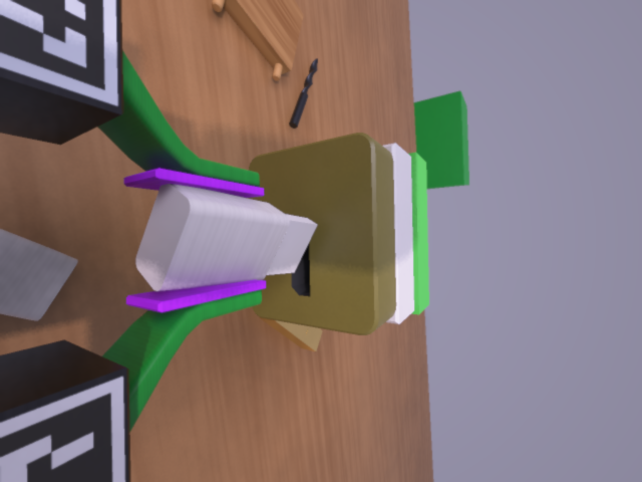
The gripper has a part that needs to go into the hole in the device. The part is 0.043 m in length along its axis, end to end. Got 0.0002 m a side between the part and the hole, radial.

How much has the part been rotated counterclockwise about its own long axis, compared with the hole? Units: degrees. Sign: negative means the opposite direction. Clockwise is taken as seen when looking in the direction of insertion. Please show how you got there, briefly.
Across its tip, its midline runs from (286, 266) to (309, 219)
Matched to the hole, that would run from (297, 270) to (298, 216)
So it's rolled about 30° clockwise
Answer: -30

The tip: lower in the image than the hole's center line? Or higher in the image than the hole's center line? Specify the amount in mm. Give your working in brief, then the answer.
Tip at (297, 243), hole at (300, 269)
Gap along the axis ≈ 4.6 mm
Pushed straight in, it lands at (306, 242)
Its miss has a component of 25.7 px up in the image
Scale that way ≈ 3.02 px/mm
Offset = 25.7 / 3.02 = 8.5 mm
Answer: higher, 8.5 mm

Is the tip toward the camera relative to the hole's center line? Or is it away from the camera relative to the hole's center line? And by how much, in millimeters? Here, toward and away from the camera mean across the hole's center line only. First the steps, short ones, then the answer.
Tip at (297, 243), hole at (300, 269)
Gap along the axis ≈ 4.6 mm
Pushed straight in, it lands at (306, 242)
Its miss has a component of 8.9 px toward the camera
Scale that way ≈ 2.45 px/mm
Offset = 8.9 / 2.45 = 3.6 mm
Answer: toward, 3.6 mm
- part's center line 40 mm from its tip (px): (177, 237)
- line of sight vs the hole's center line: 37 degrees
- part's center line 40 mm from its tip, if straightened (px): (177, 249)
